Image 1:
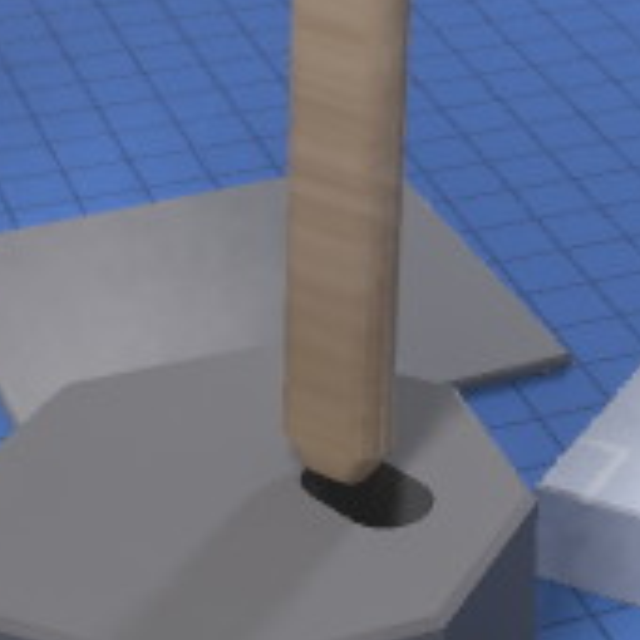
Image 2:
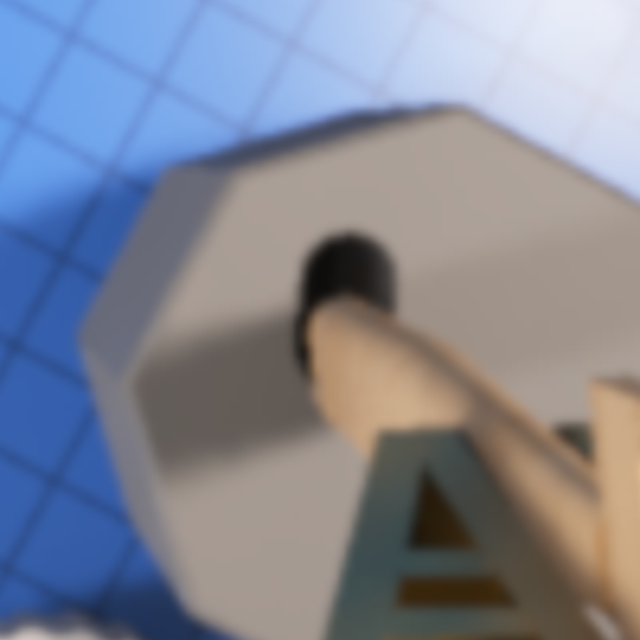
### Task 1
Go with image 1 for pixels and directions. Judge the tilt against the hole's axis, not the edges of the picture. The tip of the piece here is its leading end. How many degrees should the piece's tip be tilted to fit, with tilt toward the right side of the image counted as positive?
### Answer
3°

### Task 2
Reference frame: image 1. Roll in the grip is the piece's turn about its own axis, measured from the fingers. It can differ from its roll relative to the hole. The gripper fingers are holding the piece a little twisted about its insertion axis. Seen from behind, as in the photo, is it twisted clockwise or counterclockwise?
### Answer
Counterclockwise

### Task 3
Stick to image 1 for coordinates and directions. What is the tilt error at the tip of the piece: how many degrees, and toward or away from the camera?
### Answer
3° toward the camera

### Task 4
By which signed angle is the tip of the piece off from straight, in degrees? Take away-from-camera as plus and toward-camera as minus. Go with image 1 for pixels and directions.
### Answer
-3°

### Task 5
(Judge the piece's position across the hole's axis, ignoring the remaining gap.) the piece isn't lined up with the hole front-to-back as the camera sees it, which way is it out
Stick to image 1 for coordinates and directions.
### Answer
back, away from the camera

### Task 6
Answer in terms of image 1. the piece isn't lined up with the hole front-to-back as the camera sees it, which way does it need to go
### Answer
forward, toward the camera

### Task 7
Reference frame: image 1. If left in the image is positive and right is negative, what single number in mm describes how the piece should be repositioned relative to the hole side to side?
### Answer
-3.2 mm

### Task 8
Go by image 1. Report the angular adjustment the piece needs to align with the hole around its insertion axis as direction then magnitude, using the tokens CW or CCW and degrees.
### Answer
CW 12

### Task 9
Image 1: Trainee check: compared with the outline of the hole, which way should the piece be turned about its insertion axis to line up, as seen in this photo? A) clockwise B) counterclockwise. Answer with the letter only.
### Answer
A

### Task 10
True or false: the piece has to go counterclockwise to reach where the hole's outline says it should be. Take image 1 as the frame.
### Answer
False.
